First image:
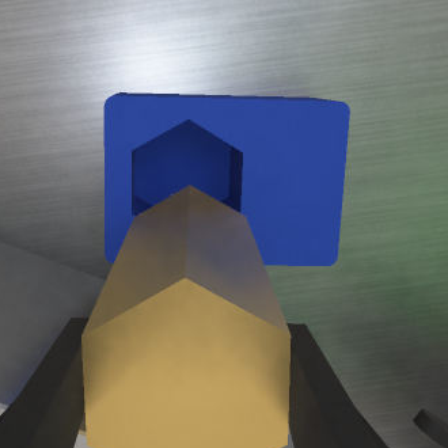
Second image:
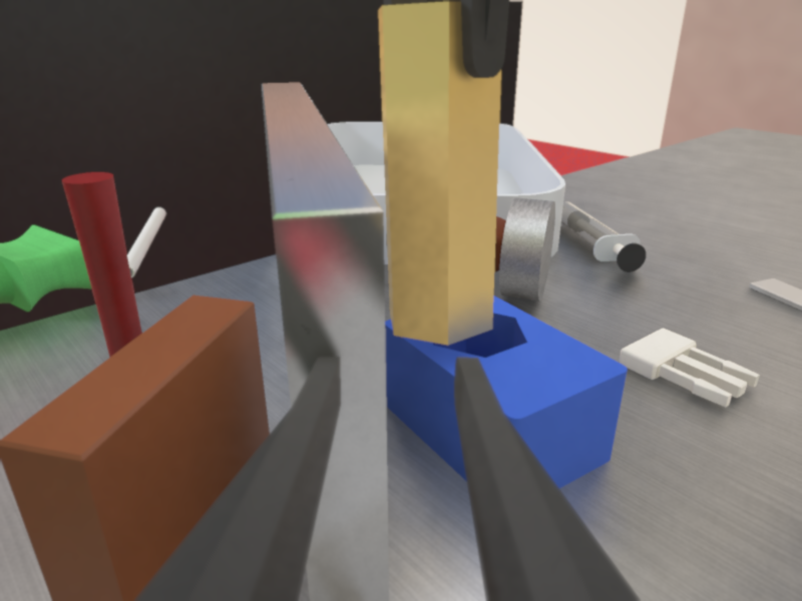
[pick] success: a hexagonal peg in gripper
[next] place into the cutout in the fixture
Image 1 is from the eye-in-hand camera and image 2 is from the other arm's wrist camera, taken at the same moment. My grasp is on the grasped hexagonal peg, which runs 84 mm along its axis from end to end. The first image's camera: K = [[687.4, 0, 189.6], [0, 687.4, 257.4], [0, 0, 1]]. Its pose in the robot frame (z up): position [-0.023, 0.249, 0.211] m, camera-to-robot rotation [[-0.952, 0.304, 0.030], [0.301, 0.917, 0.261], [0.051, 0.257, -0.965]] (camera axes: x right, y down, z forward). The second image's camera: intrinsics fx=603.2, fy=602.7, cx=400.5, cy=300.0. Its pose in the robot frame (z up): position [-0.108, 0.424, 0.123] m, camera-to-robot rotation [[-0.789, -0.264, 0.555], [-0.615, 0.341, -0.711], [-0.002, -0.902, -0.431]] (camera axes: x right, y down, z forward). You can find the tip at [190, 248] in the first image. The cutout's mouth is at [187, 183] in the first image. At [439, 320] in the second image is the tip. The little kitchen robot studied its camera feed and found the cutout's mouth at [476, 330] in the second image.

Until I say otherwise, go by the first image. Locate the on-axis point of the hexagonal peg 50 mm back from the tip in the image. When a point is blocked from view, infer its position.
[188, 311]
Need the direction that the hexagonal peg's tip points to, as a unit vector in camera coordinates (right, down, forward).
[0.01, -0.25, 0.97]
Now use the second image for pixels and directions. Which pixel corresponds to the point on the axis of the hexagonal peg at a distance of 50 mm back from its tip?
[438, 148]
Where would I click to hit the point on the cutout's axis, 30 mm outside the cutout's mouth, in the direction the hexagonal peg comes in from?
[481, 241]
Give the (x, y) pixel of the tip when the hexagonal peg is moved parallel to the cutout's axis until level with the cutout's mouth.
[438, 345]
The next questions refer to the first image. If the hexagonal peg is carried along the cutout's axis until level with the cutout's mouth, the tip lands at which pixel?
[188, 240]
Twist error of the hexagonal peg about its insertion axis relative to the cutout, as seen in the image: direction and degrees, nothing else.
counterclockwise 2°
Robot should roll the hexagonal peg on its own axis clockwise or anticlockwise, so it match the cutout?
clockwise
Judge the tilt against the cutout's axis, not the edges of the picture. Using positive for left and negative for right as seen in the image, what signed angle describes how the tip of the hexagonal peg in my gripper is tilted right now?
-3°
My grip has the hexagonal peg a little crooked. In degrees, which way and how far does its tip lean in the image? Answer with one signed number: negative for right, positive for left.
-3°
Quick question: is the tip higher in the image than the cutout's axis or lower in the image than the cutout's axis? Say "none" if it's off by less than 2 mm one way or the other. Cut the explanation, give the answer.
Lower
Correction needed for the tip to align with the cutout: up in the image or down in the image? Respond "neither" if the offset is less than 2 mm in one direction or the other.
Up
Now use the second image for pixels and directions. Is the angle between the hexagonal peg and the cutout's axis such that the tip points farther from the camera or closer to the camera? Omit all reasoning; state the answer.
Closer
